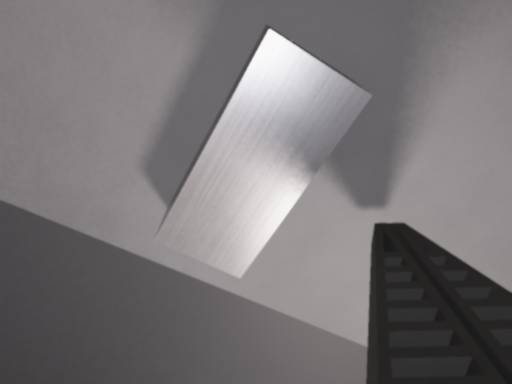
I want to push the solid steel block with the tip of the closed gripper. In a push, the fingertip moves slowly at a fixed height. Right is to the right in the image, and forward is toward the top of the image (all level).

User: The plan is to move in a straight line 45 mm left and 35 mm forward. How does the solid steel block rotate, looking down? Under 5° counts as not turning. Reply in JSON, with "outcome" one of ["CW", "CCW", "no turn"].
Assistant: {"outcome": "CCW"}

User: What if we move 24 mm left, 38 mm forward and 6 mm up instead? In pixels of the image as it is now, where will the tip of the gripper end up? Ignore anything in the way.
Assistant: [334, 136]

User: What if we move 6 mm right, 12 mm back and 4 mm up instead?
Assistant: [402, 269]

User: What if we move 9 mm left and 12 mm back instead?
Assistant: [358, 262]
